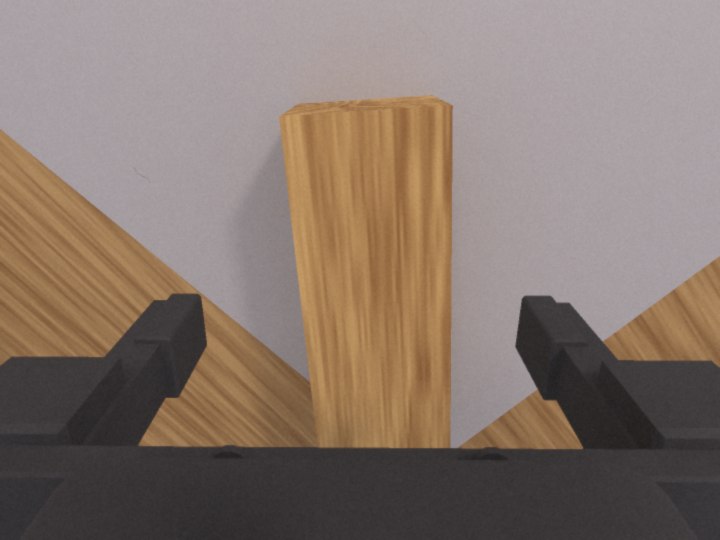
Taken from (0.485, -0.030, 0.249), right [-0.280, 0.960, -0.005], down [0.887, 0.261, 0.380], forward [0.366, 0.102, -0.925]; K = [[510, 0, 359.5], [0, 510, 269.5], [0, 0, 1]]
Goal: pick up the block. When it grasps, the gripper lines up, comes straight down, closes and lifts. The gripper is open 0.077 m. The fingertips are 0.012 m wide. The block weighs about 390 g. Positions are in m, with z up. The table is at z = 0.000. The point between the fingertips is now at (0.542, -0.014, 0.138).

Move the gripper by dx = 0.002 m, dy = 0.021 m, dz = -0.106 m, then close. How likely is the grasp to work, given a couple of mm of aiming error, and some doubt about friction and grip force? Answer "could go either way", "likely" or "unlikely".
unlikely
